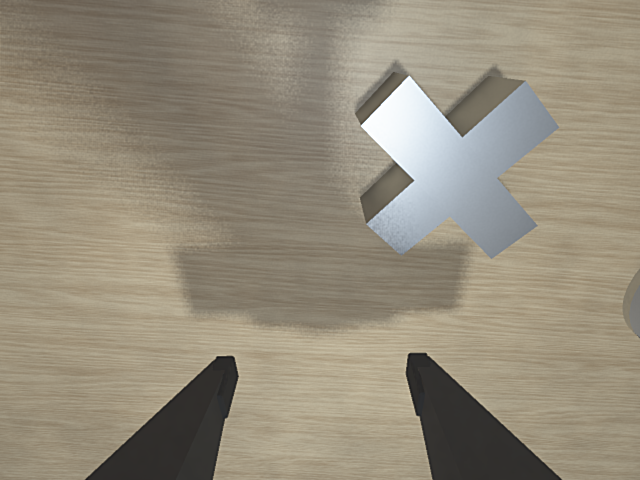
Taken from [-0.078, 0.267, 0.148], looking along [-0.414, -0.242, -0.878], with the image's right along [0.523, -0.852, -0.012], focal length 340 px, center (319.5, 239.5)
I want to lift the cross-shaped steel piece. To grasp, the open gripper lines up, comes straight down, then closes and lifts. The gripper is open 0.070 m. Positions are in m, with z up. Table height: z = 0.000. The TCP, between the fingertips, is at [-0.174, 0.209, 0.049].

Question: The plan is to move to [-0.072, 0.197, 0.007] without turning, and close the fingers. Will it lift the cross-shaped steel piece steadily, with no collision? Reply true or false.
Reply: false

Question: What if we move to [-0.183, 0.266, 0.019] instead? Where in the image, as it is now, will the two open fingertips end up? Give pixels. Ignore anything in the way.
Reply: [131, 279] and [282, 276]

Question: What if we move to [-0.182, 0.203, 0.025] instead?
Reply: [253, 340] and [395, 337]
